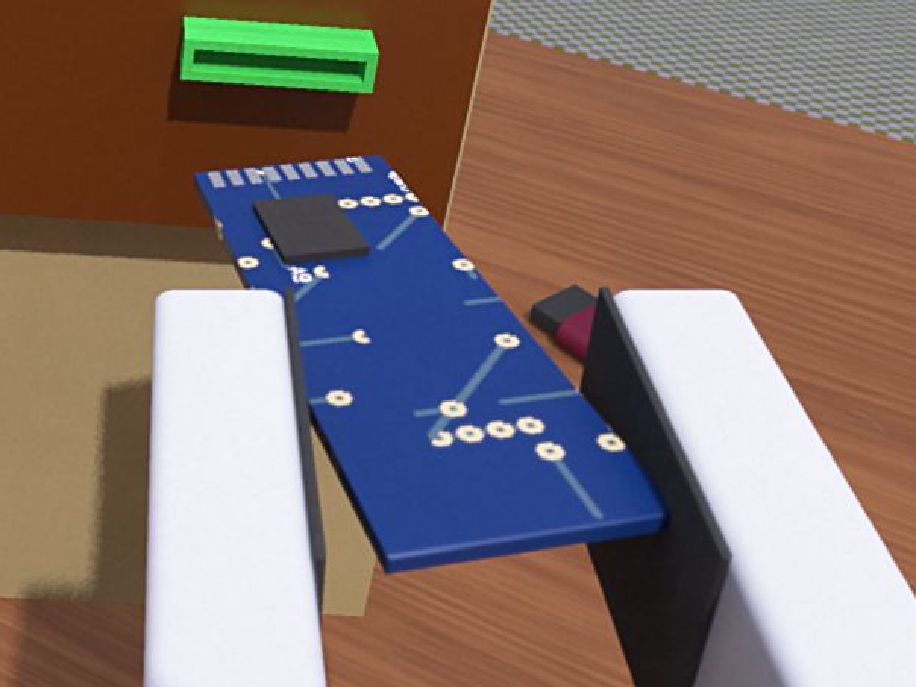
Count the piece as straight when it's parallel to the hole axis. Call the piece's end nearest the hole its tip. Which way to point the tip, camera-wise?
Toward the camera.
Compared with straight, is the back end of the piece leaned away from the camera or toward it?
Toward the camera
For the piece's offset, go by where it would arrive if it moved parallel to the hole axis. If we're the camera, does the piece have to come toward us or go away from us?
away from us
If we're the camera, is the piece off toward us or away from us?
toward us
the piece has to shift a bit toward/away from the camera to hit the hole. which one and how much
away, 2.0 mm
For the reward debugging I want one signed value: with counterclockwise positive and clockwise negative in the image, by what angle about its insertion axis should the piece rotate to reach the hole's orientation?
-5°
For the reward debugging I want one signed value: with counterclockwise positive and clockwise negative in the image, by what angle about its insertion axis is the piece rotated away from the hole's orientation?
5°
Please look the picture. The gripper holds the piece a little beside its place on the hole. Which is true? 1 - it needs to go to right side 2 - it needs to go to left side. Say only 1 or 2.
1
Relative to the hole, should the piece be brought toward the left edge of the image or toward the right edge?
It should be brought toward the right edge.
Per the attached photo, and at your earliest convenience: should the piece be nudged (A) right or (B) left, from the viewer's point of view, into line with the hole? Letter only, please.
A
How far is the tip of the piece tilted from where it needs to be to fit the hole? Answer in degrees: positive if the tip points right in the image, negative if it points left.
-12°
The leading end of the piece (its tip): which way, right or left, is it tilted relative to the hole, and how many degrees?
Left, 12°
